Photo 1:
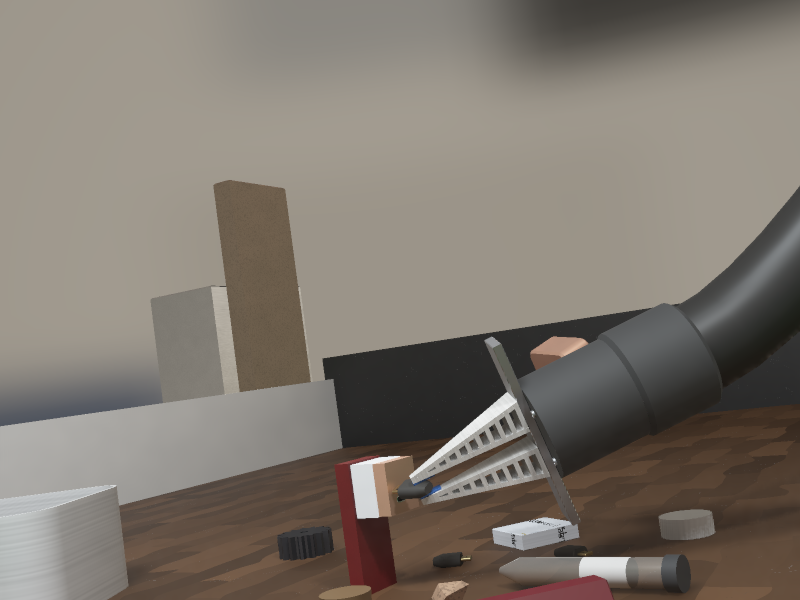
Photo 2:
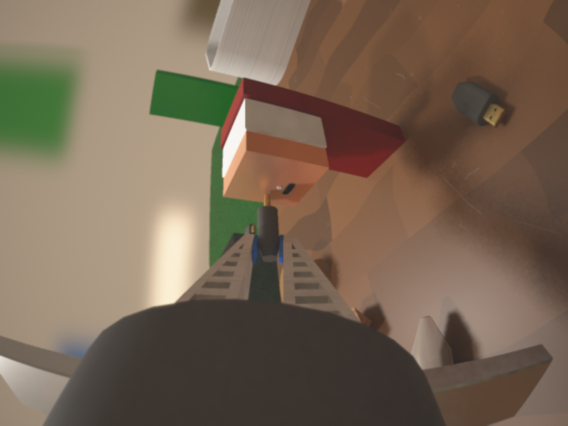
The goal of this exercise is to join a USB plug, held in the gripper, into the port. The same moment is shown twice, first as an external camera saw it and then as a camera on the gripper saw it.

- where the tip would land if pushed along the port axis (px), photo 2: (267, 195)
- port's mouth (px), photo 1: (401, 498)
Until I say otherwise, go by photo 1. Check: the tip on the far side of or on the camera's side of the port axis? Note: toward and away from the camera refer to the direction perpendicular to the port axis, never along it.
camera's side
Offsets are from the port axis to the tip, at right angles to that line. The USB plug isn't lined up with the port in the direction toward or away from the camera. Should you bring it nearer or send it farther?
Farther
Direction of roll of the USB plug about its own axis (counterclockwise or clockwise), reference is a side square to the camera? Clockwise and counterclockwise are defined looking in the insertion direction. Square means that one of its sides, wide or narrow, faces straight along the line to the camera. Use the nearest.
counterclockwise
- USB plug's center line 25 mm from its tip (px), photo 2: (269, 254)
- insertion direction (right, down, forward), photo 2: [-0.08, -0.88, 0.47]
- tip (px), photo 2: (267, 197)
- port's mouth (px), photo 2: (288, 189)
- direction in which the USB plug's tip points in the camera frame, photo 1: [-0.78, 0.15, 0.61]
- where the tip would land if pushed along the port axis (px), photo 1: (393, 489)
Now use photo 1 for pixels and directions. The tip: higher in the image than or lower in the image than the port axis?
higher
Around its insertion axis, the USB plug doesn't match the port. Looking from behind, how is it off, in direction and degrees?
Counter-clockwise by 24°
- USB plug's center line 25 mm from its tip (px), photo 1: (426, 488)
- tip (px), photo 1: (395, 489)
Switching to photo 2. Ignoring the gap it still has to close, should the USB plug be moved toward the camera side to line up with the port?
Yes
